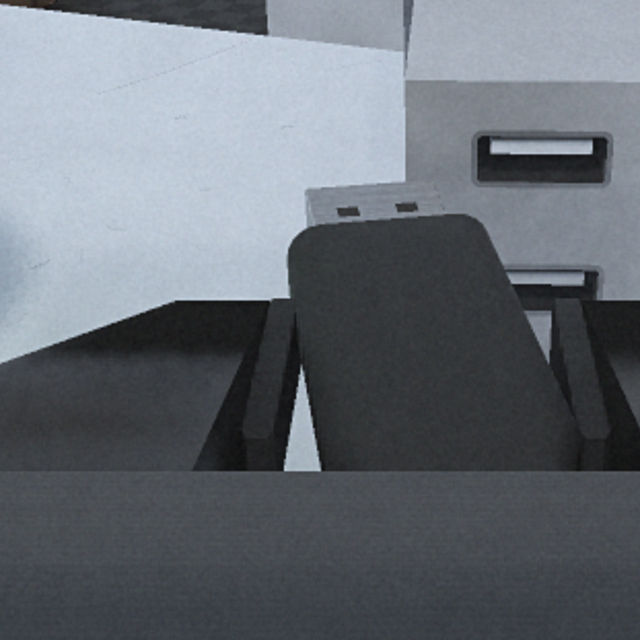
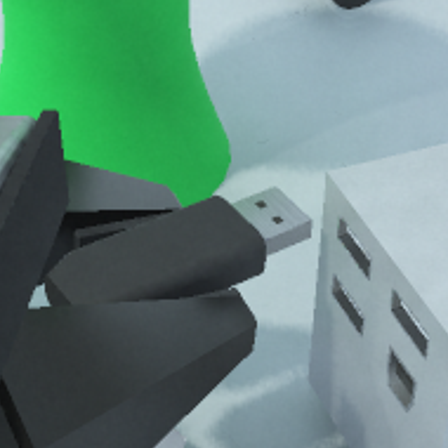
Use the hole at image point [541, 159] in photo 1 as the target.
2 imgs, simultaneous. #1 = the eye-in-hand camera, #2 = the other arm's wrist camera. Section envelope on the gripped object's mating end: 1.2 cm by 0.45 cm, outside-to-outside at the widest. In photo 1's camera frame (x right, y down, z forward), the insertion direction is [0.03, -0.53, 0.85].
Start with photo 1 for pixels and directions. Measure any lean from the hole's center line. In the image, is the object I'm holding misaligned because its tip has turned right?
No
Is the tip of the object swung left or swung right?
It's swung left.
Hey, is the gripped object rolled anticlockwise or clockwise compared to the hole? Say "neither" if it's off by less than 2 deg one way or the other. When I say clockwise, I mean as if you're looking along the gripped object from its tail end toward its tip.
neither
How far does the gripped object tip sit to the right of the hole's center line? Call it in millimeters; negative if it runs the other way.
-16.1
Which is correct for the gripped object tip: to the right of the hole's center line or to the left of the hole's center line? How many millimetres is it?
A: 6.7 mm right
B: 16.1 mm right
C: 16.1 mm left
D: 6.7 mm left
C
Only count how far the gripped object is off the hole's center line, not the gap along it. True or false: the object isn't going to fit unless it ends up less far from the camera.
True
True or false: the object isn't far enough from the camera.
False
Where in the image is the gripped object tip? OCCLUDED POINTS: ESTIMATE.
(369, 205)
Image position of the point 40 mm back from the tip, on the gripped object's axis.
(448, 453)
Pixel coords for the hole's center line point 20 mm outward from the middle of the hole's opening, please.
(551, 259)
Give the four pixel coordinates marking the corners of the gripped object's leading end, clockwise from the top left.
(304, 187), (432, 178), (432, 221), (306, 231)
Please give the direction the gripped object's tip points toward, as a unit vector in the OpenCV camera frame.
[-0.17, -0.51, 0.84]
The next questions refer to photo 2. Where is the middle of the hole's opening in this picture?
(354, 247)
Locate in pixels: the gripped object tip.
(293, 211)
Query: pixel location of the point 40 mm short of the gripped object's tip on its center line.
(106, 288)
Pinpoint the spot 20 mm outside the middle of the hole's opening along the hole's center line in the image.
(251, 273)
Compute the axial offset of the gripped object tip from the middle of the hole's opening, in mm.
4.5 mm
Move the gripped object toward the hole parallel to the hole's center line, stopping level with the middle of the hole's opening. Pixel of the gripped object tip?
(315, 206)
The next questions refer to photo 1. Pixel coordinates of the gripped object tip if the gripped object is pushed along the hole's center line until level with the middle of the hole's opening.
(372, 184)
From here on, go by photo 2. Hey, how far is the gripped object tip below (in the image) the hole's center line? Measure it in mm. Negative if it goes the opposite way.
-9.1
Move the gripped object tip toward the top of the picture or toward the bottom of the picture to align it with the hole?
Down
